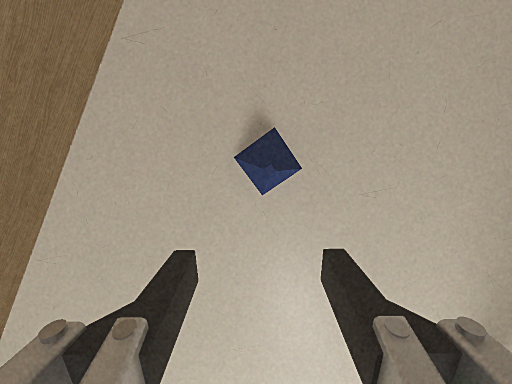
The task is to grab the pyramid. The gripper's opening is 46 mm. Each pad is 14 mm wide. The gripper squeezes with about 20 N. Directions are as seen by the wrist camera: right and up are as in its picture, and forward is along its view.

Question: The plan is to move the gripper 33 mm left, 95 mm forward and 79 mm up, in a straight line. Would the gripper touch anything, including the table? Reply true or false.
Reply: false

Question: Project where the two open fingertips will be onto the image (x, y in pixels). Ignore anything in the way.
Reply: (188, 127) and (245, 126)
